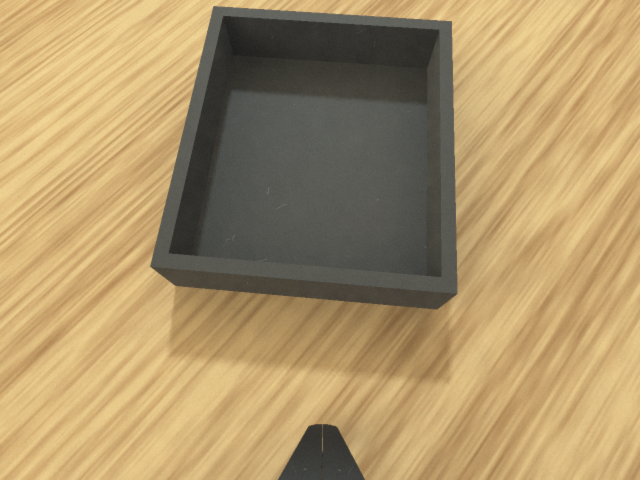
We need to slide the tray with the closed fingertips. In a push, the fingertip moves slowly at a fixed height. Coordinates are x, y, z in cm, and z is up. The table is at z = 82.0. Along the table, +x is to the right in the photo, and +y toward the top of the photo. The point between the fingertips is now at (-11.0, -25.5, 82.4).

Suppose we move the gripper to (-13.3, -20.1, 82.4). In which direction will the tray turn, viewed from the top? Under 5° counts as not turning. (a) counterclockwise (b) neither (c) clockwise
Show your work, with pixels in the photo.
The push goes from (322, 435) to (245, 239).
In the photo, it goes mostly up.
The center of mass is at (318, 154).
The push's line passes left of the center of mass.
Pushing up, left of the center of mass, turns it clockwise.
Answer: c

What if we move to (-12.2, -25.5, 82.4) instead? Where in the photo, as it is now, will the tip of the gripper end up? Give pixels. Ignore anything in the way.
(274, 435)

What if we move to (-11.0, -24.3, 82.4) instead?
(322, 385)
